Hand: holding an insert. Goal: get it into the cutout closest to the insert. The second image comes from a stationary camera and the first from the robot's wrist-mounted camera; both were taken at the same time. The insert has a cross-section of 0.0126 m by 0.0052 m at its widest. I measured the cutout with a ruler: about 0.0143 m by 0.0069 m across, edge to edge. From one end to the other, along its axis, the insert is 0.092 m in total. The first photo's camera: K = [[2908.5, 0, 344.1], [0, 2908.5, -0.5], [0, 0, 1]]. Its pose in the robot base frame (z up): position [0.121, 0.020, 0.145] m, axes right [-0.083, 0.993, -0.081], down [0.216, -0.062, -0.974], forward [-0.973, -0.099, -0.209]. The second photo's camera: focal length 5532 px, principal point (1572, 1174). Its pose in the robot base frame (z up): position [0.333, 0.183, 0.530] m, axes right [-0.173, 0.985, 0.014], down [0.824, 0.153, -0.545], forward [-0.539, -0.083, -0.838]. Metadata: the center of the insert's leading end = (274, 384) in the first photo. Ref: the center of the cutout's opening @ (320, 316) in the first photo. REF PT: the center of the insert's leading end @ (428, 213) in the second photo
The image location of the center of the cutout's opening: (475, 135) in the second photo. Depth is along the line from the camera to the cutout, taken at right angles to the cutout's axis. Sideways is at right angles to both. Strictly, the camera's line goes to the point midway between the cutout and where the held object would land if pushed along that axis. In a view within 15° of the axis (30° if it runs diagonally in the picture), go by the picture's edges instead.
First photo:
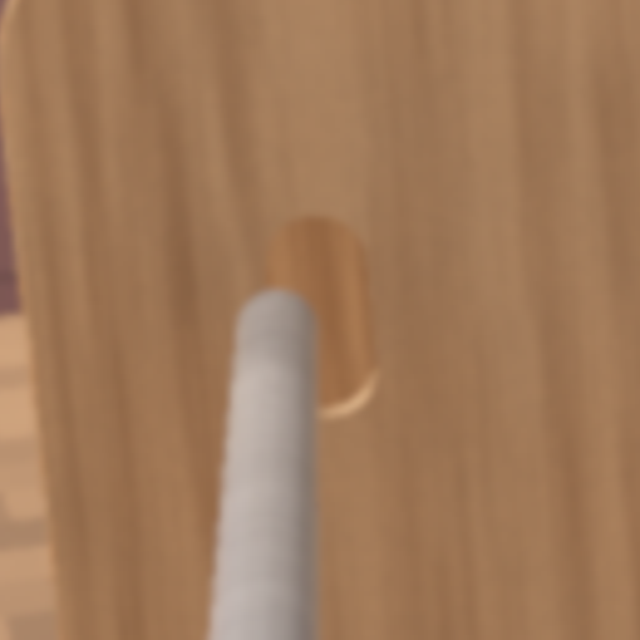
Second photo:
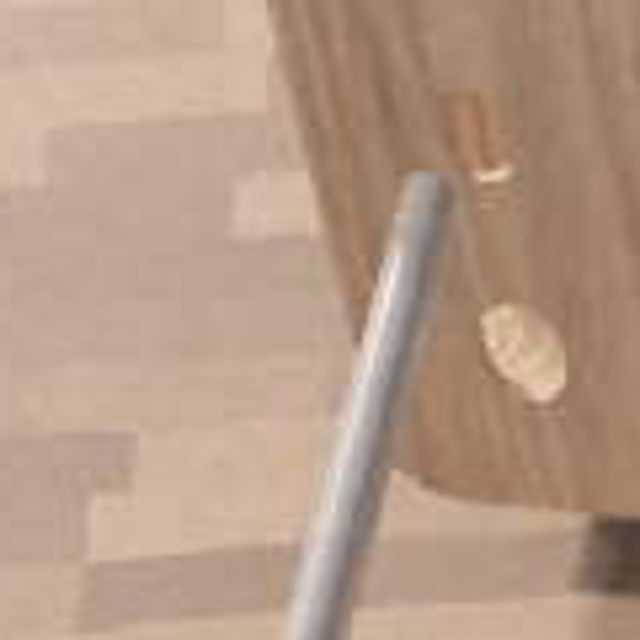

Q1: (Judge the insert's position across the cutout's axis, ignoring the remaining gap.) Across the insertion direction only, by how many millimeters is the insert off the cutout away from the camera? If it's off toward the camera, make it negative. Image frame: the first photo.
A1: +1.1 mm
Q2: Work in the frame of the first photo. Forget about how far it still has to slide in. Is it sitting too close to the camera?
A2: No
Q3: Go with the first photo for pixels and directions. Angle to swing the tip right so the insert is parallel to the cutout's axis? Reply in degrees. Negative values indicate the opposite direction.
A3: 1.3
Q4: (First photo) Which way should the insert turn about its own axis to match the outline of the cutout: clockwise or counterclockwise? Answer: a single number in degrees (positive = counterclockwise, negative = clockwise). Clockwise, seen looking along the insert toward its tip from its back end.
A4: 8.7
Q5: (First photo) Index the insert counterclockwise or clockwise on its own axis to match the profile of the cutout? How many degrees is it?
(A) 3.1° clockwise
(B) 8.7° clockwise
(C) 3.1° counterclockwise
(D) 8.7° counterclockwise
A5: D
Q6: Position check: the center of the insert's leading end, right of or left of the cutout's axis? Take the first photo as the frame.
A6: left
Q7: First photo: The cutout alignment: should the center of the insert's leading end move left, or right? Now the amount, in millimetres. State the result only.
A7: 2.6 mm right
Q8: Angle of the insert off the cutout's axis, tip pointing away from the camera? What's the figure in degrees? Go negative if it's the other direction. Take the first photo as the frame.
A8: 1.3
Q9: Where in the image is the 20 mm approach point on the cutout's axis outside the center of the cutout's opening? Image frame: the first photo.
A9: (313, 420)
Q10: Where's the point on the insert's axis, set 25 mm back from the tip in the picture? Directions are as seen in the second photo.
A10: (382, 385)
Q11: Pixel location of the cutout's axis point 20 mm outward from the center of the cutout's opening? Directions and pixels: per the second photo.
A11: (435, 271)
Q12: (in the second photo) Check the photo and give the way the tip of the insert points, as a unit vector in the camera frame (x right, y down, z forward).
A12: [0.08, -0.82, 0.56]
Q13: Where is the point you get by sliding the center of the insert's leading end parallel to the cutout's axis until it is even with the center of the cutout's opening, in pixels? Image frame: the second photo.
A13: (451, 137)
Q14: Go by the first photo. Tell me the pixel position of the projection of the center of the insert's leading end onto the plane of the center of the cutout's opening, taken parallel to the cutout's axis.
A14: (280, 328)
